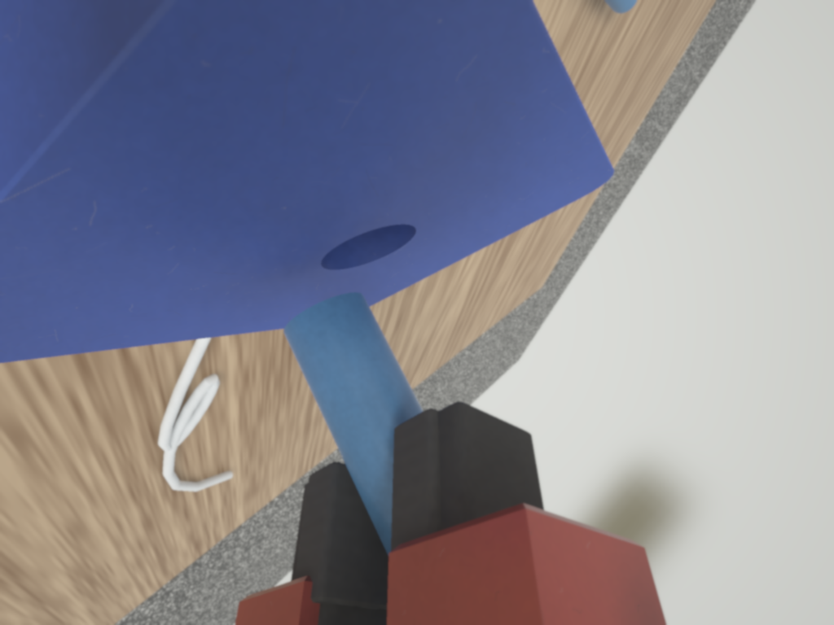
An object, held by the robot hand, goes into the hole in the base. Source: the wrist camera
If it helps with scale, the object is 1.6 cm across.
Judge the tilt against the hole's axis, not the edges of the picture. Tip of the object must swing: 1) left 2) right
2

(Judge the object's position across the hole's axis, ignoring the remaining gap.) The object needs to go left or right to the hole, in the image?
Right

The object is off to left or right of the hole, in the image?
Left

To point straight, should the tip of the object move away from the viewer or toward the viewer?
toward

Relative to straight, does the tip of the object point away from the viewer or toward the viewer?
away

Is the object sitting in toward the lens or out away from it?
out

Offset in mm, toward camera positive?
-2 mm

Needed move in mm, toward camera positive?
2 mm
